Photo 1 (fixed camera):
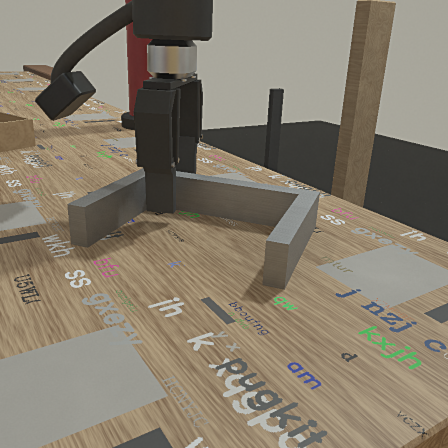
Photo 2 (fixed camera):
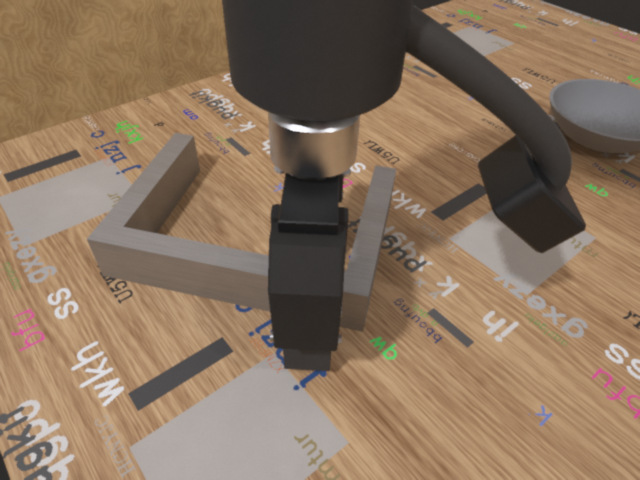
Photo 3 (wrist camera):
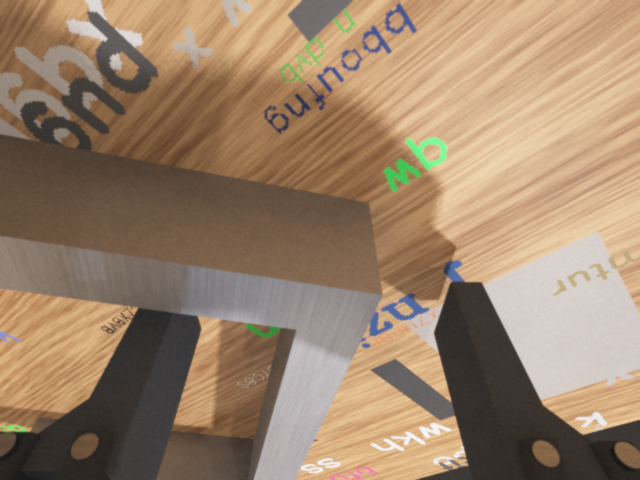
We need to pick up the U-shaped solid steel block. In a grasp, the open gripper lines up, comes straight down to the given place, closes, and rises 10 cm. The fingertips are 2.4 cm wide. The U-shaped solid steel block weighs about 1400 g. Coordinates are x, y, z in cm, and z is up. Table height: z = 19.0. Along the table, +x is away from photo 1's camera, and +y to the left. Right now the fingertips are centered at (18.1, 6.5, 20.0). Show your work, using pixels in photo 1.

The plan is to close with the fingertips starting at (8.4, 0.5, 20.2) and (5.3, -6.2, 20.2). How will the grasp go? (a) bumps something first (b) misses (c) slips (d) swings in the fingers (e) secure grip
Open fingertips: (241, 238) and (338, 260)
Their height above the table: 1.2 cm
Way in: clear.
The fingers overlap it by 2.0 cm from their tips.
Width at the pads: 1.6 cm
Once gripped, the pads press on it about 5° from head-on.
Weight: about 1400 g
Center of mass: (210, 209), 8.6 cm horizontally from the middle of where it's gripped
That's more twist than the pads can resist.
Answer: d
